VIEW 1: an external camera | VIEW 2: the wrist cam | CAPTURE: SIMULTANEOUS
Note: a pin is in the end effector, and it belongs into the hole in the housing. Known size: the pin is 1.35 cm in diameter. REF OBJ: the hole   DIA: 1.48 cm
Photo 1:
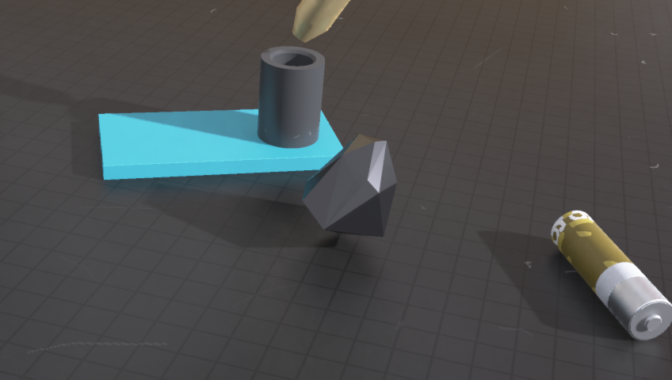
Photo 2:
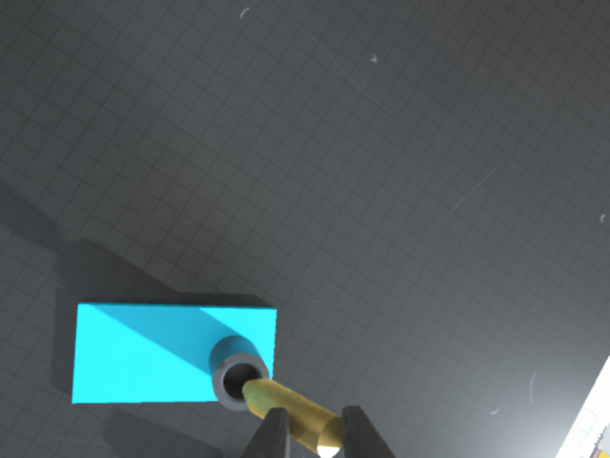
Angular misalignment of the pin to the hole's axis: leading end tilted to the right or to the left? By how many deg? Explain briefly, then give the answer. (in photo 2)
Leading end at x=248, y=387
30 mm back along its center line: x=302, y=419
If it were straight, that would be at x=260, y=418
The difference has a component of 39.9 px to the right
At about 3.02 px/mm, that's 39.9 / 3.02 = 13.2 mm
Its rear end leans asin(13.2 / 30) = 26° that way, so its leading end points to the left
Answer: 26° left
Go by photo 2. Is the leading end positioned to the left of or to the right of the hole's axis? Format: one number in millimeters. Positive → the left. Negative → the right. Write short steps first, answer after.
Leading end at x=248, y=387, hole at x=241, y=381
Gap along the axis ≈ 7.8 mm
Pushed straight in, it lands at x=246, y=381
Its miss has a component of 4.4 px to the right
Scale that way ≈ 2.54 px/mm
Offset = 4.4 / 2.54 = 1.7 mm
Answer: -1.7
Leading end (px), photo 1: x=299, y=36
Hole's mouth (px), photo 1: x=293, y=57
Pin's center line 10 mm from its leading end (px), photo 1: x=315, y=14
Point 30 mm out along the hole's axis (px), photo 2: x=251, y=410
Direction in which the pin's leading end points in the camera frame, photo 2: [-0.69, -0.14, 0.72]
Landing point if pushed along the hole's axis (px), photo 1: x=297, y=57
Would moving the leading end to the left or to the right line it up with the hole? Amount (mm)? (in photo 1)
1.7 mm left
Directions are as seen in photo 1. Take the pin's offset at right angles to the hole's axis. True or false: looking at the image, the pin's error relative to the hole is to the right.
True
